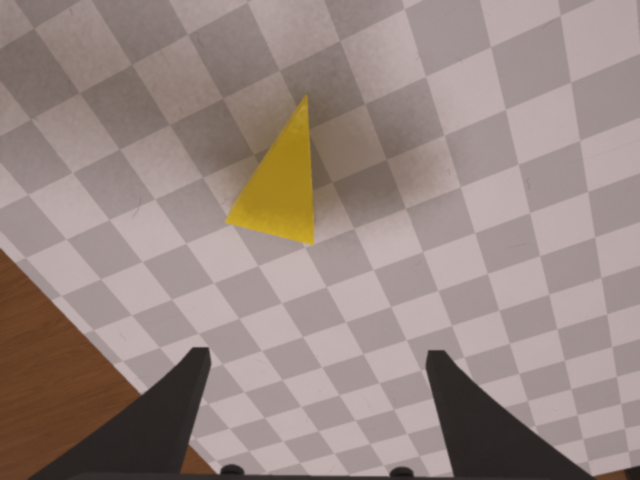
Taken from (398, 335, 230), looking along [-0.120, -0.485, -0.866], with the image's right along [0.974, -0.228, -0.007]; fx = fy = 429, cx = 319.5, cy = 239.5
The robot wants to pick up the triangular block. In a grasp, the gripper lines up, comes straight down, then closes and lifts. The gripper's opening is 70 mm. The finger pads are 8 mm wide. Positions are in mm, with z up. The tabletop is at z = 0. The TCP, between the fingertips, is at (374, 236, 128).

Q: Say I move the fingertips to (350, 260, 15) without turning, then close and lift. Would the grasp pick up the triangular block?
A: Yes.

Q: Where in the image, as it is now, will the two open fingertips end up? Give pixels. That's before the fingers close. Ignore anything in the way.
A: (201, 174) and (332, 175)

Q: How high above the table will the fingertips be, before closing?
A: 15 mm

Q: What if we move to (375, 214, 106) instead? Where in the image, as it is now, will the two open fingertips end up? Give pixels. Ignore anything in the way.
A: (247, 354) and (424, 356)

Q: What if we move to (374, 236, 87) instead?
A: (233, 280) and (405, 283)

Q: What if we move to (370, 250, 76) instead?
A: (218, 240) and (386, 242)

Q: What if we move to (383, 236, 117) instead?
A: (243, 325) and (446, 328)
